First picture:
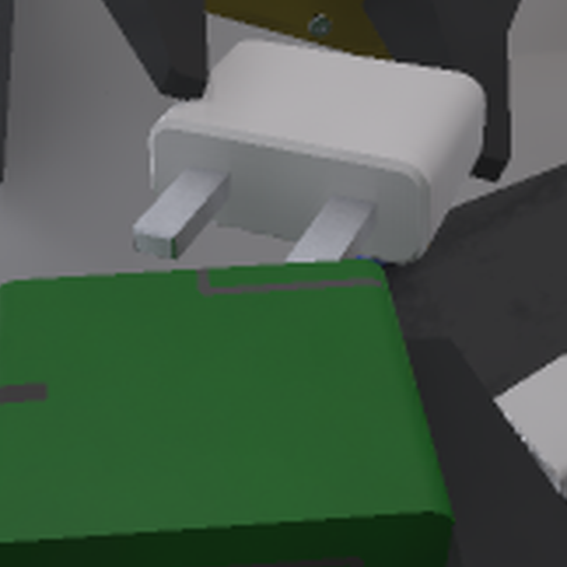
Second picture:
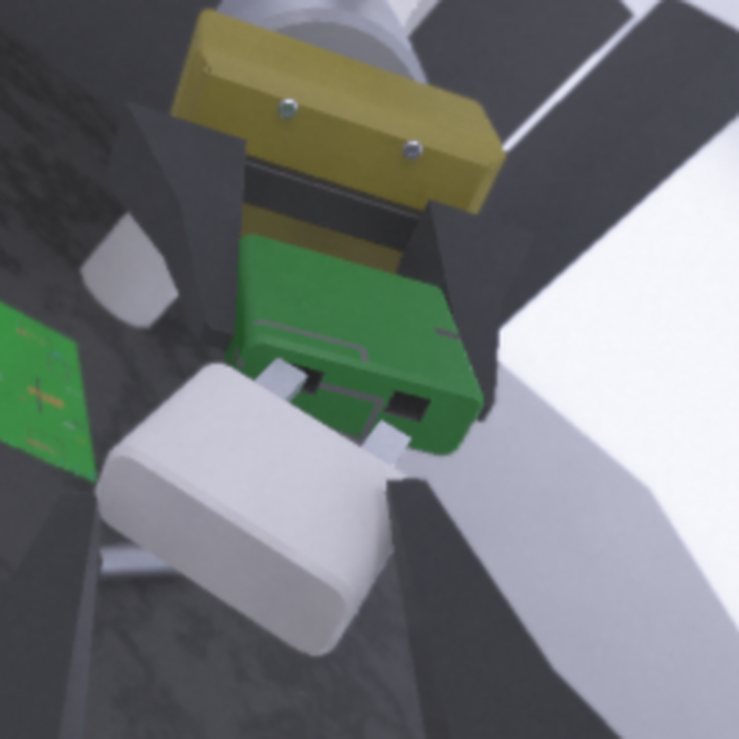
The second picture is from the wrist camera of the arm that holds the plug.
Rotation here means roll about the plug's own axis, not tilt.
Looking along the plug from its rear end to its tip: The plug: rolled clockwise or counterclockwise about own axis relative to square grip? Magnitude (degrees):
clockwise, 23°
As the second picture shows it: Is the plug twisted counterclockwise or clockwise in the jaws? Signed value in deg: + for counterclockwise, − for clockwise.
-23
